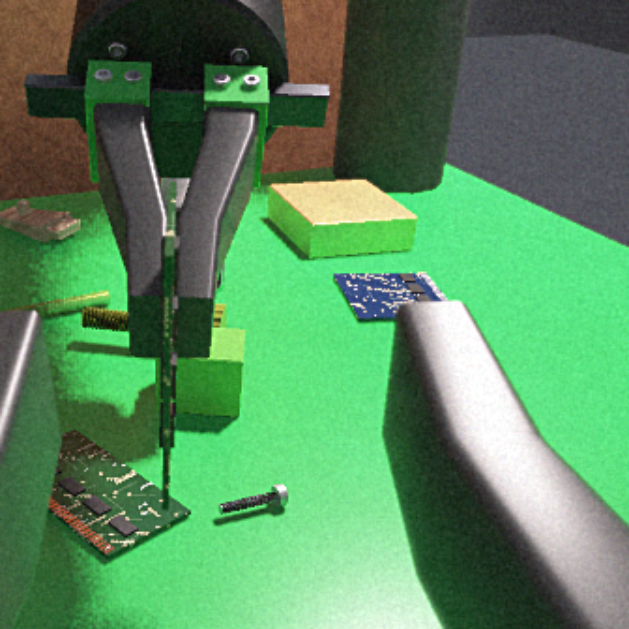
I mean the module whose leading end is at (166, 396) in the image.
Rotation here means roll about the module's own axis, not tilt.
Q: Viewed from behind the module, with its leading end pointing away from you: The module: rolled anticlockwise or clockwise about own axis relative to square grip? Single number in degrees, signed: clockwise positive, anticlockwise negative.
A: 0
